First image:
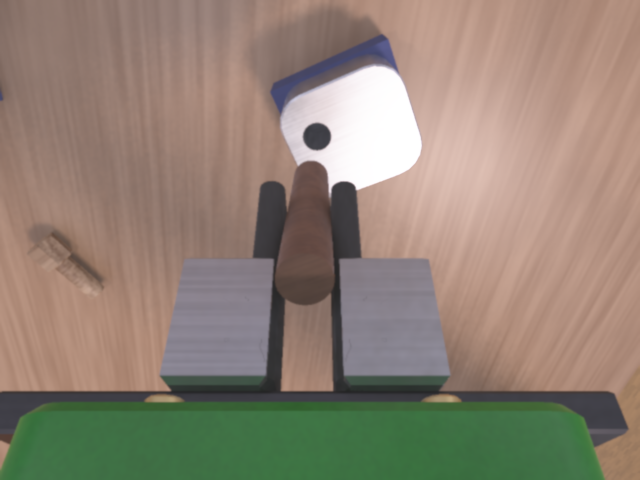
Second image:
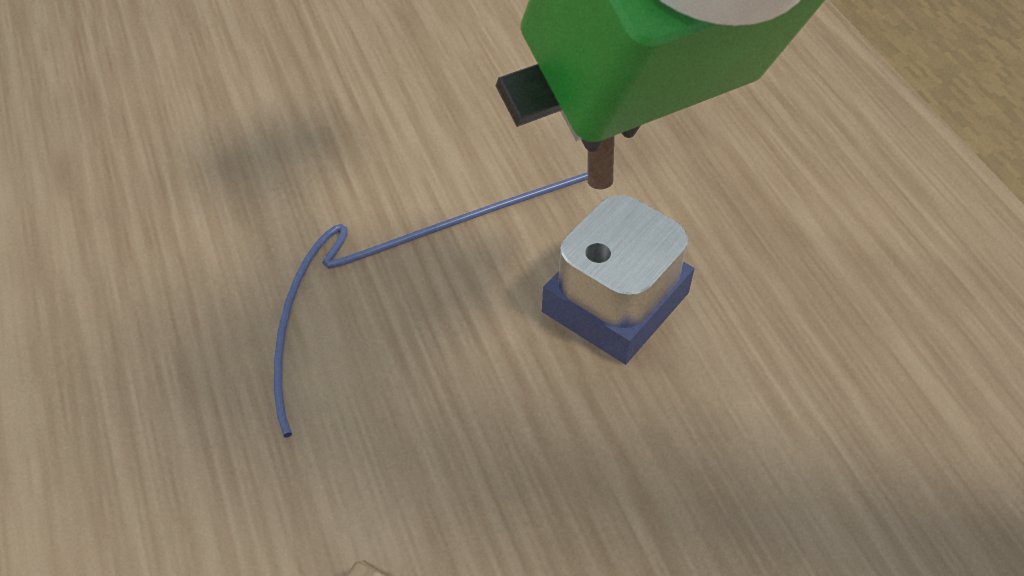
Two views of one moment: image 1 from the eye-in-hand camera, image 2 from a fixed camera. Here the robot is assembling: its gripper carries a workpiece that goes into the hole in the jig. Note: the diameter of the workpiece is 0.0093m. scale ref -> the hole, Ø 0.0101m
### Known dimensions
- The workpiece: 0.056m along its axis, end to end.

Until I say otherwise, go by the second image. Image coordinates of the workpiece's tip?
[600, 180]

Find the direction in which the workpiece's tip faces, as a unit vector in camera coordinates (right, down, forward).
[0.05, 0.69, 0.73]

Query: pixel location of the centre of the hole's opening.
[598, 252]

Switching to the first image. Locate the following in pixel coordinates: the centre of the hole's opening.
[317, 136]

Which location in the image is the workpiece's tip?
[311, 177]

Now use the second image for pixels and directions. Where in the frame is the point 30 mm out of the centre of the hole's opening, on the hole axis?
[604, 200]

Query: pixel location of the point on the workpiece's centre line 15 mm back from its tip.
[600, 148]

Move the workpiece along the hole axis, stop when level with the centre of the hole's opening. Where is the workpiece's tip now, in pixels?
[592, 252]

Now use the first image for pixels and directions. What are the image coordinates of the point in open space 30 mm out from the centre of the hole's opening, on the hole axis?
[317, 168]

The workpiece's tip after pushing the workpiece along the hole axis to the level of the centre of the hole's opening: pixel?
[312, 132]

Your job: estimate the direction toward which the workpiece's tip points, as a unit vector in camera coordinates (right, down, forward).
[0.01, -0.41, 0.91]

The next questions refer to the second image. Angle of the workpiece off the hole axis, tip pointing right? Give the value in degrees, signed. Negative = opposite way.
4.1

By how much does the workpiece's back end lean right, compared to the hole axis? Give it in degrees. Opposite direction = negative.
-4.1

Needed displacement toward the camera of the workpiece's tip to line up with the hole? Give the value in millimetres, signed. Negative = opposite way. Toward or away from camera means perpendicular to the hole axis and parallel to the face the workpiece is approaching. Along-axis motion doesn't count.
0

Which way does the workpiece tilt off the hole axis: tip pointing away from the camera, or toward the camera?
toward

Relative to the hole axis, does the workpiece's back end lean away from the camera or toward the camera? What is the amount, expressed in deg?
away, 4.7 degrees

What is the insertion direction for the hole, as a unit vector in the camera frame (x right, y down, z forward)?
[-0.01, 0.62, 0.79]

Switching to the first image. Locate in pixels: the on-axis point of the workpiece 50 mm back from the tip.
[305, 261]
